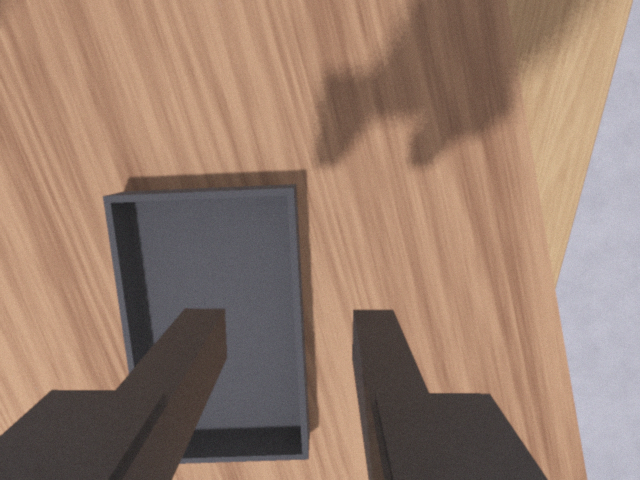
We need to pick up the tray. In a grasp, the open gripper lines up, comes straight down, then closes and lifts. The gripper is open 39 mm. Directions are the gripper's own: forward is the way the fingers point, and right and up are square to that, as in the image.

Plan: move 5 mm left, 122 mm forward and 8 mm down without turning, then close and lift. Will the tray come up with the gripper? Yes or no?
No

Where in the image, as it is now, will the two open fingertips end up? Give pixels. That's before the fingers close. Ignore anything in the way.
[263, 259] and [330, 260]
